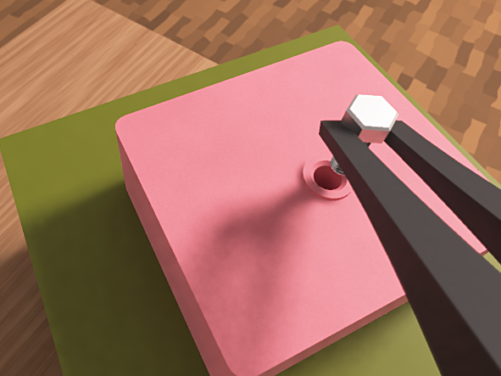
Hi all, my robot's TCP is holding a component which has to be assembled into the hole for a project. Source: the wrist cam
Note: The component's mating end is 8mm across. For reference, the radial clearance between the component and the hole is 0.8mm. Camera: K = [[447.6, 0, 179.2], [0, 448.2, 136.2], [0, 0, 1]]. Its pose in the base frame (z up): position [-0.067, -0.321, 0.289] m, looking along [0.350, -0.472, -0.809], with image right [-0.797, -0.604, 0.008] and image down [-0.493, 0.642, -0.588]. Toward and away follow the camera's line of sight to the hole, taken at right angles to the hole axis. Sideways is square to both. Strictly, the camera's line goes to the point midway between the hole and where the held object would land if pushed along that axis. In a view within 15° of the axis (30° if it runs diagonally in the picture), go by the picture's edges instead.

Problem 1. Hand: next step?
Move the component 2.2 mm left and 1.5 mm closer to the camera. Then slide it straight in.
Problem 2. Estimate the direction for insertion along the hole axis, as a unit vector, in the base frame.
[0.00, 0.00, -1.00]
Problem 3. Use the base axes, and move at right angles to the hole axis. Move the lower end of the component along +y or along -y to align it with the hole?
+y
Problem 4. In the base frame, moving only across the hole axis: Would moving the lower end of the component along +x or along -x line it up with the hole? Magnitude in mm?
+x, 2.1 mm
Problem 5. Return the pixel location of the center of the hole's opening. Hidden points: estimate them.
[328, 175]
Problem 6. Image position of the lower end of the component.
[342, 165]
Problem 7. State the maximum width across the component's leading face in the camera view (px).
25 px
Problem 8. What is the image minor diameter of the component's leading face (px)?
19 px
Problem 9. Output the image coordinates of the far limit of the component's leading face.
[346, 157]
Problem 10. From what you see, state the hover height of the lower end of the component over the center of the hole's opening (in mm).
6.2 mm
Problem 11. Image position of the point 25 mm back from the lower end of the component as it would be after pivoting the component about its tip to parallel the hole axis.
[369, 118]
